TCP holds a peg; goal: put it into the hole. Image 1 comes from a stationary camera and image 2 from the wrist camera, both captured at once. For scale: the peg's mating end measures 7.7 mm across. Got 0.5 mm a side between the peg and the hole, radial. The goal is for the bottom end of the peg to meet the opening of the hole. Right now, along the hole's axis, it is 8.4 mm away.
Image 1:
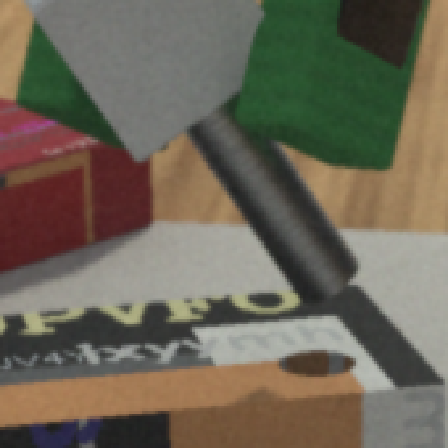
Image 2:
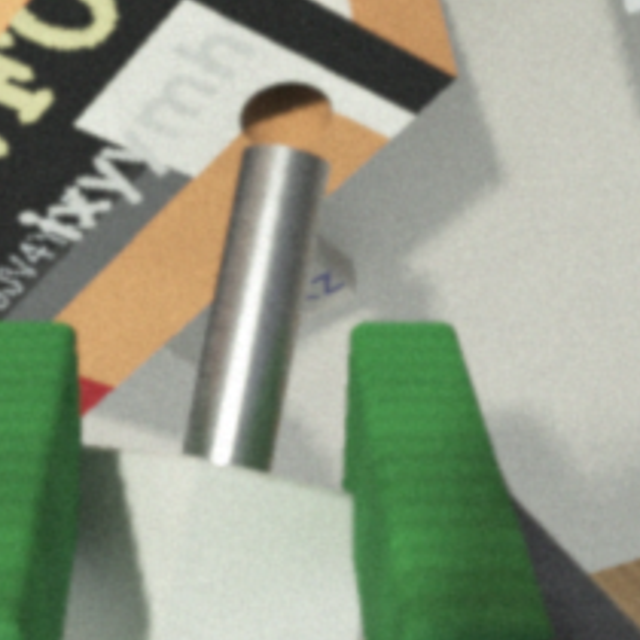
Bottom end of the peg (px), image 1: (329, 280)
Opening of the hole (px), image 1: (317, 363)
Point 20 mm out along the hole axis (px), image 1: (315, 184)
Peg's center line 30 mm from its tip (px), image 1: (181, 62)
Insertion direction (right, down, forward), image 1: [0.01, 0.90, 0.45]
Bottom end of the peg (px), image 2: (286, 158)
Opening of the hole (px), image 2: (286, 116)
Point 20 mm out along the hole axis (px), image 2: (314, 290)
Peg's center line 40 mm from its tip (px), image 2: (194, 622)
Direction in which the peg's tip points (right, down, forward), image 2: [0.20, -0.98, 0.08]
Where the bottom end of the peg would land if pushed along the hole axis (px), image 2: (275, 88)
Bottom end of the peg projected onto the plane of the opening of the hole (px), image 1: (329, 353)

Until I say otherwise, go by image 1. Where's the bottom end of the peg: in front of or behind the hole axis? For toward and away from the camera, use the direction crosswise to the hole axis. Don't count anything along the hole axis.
Behind

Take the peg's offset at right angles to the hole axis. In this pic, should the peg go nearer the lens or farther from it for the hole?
Nearer

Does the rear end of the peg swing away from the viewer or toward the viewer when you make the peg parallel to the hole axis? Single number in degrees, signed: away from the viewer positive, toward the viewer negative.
13

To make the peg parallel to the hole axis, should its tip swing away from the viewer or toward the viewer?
Toward

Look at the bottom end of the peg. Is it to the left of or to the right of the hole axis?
Right

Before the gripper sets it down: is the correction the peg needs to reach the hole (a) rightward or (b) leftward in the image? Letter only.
b

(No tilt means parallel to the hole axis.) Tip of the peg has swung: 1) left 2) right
2

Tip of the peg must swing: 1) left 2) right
1
